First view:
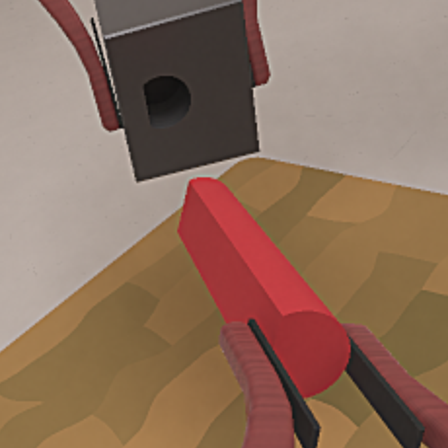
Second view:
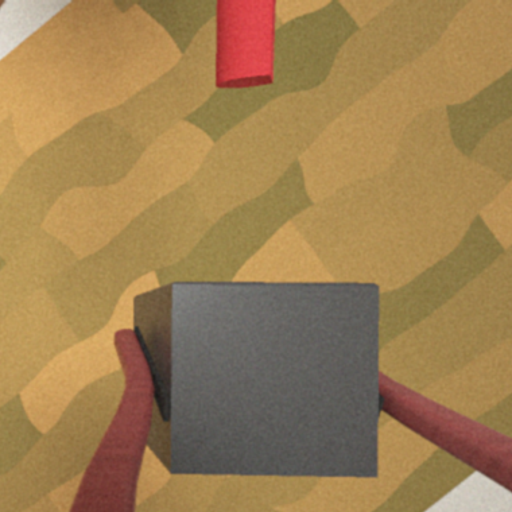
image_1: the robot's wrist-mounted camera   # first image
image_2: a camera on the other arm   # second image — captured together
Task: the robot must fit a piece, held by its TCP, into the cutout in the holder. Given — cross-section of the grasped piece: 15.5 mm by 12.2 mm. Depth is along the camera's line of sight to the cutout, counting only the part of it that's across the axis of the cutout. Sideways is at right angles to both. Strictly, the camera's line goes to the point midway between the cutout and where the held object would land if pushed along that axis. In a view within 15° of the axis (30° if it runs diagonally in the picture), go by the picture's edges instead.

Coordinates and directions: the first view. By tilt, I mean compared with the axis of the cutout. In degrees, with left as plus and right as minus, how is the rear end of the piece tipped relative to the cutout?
-5°

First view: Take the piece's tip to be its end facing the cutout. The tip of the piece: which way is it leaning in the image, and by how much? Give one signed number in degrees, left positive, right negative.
5°

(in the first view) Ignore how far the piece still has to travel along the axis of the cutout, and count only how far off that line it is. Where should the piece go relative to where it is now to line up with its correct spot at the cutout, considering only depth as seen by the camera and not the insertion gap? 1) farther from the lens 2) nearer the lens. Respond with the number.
2

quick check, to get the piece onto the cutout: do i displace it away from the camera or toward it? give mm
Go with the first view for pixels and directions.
toward the camera, 5 mm

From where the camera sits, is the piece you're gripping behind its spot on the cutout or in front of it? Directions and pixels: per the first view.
Behind

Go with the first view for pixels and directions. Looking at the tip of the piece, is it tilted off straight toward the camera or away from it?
Away

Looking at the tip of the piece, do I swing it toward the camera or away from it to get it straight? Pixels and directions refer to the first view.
Toward

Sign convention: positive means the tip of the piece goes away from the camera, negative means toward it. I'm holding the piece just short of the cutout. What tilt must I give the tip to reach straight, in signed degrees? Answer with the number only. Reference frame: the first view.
-13

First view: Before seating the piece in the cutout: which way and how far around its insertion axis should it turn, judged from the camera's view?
counterclockwise 24°
